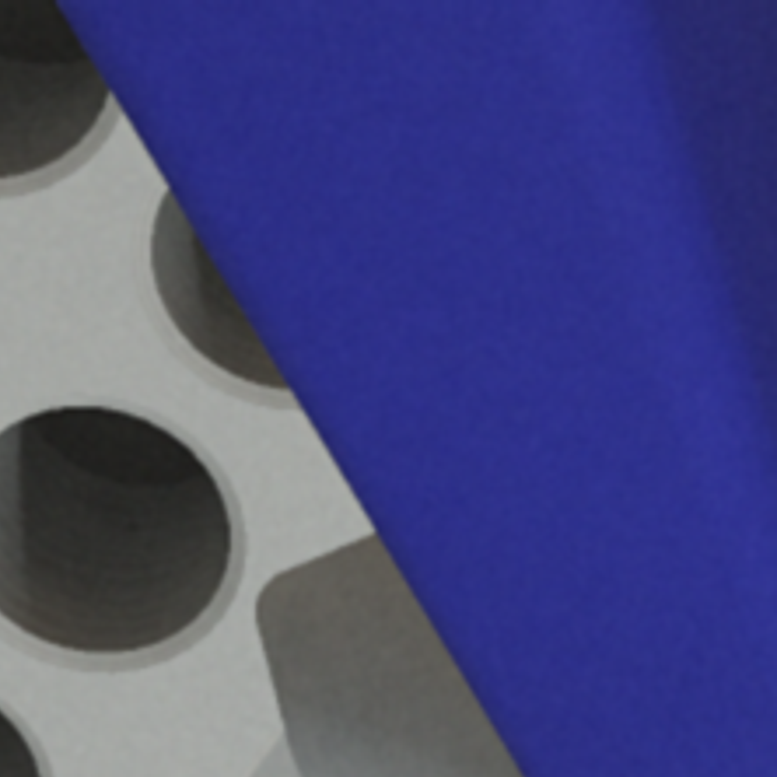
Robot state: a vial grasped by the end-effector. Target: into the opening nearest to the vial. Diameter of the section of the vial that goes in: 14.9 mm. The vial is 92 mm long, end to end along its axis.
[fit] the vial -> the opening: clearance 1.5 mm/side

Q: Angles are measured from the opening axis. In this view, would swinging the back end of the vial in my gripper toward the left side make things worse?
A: No
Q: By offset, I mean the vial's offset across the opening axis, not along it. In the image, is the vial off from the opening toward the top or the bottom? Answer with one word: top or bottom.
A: top
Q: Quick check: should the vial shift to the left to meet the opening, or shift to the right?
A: It should shift to the left.
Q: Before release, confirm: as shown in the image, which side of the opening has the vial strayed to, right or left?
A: Right
